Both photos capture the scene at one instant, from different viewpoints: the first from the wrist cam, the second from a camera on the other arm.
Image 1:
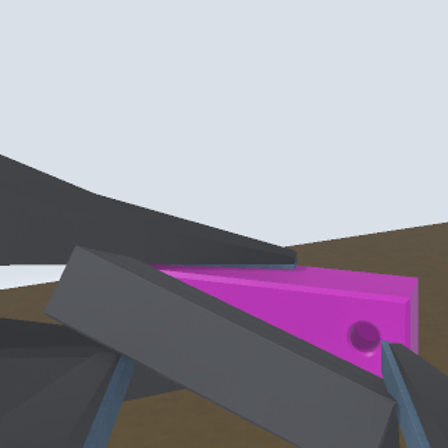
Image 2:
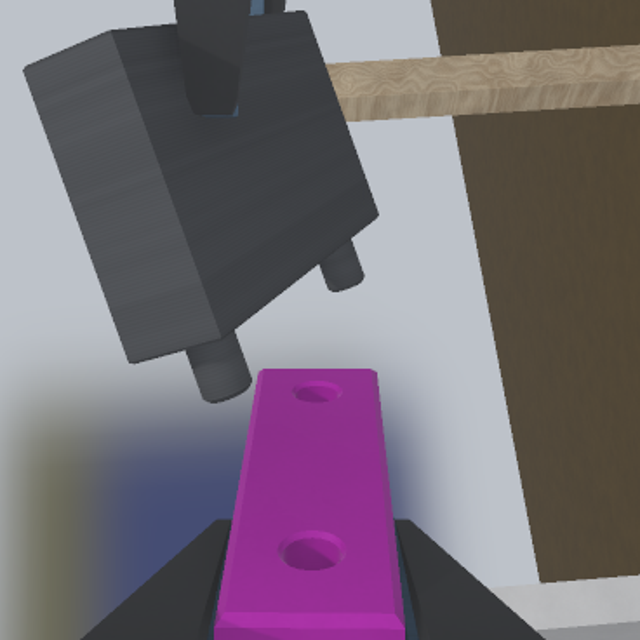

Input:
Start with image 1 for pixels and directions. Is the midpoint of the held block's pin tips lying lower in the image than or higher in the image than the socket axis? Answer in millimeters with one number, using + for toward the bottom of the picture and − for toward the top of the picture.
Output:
-2.4
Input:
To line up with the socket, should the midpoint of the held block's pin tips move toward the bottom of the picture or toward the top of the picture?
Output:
down
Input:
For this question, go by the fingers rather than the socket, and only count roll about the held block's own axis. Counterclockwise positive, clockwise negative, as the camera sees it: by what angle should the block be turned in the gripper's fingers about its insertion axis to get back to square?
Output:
24°
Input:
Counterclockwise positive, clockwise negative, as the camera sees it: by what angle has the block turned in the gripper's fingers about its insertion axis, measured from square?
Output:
-24°
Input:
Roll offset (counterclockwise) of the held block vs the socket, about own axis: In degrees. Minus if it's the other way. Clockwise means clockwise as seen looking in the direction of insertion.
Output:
-19
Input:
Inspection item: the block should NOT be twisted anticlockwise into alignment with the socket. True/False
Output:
False
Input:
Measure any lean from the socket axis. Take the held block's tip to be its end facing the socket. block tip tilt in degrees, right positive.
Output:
-8
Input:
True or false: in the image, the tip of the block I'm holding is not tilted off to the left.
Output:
False
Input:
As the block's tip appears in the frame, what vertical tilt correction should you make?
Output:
Tip tilted up
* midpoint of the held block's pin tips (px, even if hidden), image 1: (252,346)
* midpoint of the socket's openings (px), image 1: (271,326)
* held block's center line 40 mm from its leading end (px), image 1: (215,354)
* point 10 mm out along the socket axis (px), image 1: (258,342)
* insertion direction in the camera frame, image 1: [0.32, -0.01, 0.95]
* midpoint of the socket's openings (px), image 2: (314,458)
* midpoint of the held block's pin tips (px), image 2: (297,332)
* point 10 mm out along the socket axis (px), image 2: (314,391)
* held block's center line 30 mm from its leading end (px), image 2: (224,130)
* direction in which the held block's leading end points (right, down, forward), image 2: [0.34, 0.94, 0.01]
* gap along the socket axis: 18.2 mm
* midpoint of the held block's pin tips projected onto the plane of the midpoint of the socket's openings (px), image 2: (297,454)
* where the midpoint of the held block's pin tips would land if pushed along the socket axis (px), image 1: (276,317)
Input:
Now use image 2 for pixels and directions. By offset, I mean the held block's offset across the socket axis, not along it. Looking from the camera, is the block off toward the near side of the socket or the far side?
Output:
Far side
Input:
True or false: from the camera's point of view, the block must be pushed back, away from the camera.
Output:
False
